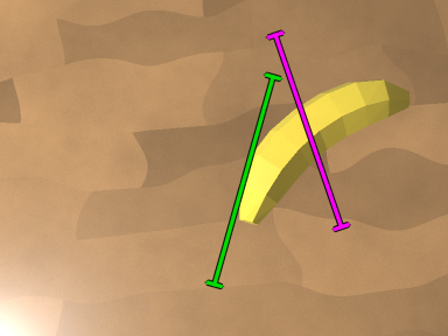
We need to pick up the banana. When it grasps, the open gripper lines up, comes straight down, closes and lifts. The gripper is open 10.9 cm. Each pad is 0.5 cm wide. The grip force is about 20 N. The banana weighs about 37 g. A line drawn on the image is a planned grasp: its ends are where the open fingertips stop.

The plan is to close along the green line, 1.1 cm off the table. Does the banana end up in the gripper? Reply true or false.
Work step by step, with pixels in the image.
Open fingertips: [214, 284] and [273, 76]
Way in: clear.
The fingers overlap it by 0.6 cm from their tips.
They only catch its edge, so the first finger pushes it aside.
Answer: false
